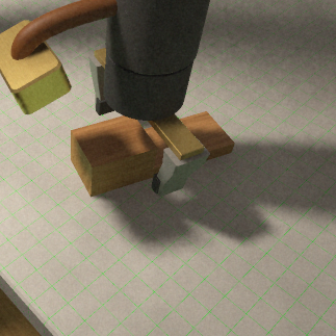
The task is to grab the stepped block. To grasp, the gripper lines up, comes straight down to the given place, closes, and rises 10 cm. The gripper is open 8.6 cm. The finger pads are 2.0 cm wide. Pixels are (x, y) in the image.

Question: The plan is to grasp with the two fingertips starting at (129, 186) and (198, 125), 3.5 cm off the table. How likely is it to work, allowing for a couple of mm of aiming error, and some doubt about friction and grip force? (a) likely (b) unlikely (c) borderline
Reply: b
